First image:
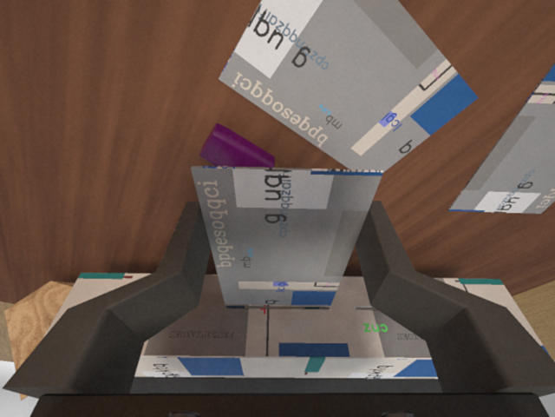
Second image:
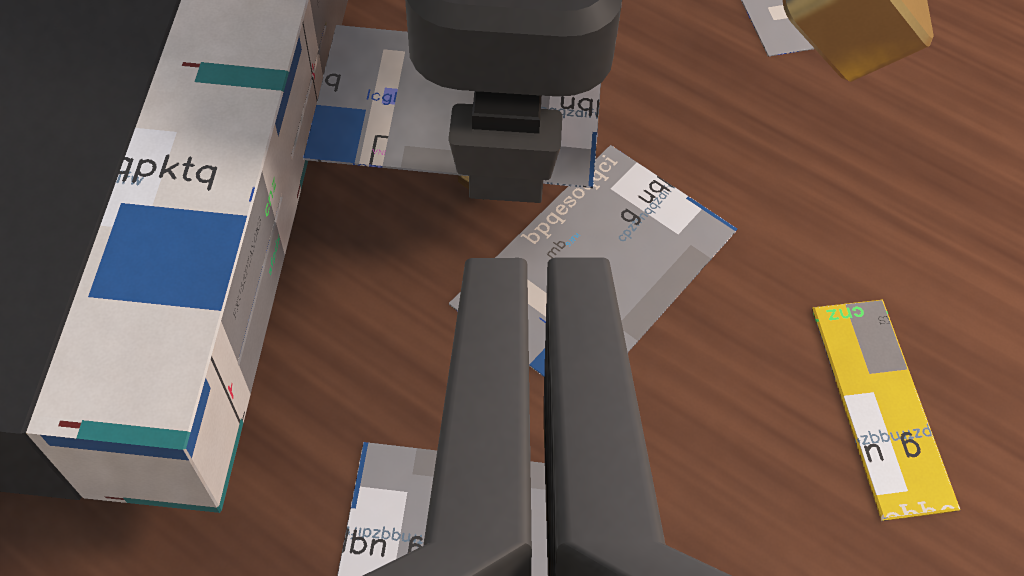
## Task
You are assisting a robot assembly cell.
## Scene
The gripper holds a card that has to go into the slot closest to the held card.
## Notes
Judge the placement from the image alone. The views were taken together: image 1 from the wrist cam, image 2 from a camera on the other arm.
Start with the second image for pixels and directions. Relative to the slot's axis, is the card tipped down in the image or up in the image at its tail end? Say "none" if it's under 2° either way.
none
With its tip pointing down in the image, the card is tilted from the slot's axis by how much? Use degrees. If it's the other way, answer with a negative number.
0
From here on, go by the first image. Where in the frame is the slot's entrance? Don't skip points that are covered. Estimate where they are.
(277, 307)
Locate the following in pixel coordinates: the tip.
(278, 304)
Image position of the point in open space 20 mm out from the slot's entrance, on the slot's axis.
(278, 288)
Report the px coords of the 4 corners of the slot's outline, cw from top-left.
(227, 305), (327, 306), (327, 308), (226, 307)
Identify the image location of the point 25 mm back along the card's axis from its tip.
(279, 279)
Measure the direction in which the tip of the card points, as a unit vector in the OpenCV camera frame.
[-0.03, 0.70, 0.71]
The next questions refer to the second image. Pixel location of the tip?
(320, 89)
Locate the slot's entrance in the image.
(309, 88)
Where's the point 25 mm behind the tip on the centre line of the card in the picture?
(400, 97)
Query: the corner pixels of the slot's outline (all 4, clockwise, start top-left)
(325, 24), (325, 27), (292, 156), (292, 153)
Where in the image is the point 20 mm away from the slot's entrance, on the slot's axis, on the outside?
(374, 94)
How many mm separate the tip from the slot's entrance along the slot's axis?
3.4 mm
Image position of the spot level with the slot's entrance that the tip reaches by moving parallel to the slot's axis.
(309, 88)
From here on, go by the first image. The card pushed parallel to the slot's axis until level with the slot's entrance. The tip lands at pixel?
(277, 307)
